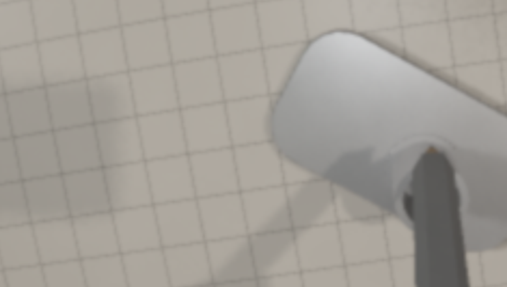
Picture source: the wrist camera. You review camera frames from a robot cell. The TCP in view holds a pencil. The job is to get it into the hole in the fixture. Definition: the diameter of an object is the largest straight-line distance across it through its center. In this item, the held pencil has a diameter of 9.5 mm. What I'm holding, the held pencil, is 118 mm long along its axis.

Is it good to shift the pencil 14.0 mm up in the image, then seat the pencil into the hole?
No. That move goes the wrong way. Swing the pencil's tail end 11 degrees up in the image, pivoting on its leading end. Move the pencil 14.0 mm down in the image. Then push it straight in.
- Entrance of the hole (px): (431, 200)
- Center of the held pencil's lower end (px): (431, 147)
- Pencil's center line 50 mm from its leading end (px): (438, 242)
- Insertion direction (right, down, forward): [-0.05, -0.18, 0.98]
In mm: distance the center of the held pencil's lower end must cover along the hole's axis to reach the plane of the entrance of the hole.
Unclear when looking along the axis: about 0 to 14 mm. A look from the side would help.
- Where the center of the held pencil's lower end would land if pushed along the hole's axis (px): (430, 144)
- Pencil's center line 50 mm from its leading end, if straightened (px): (448, 192)
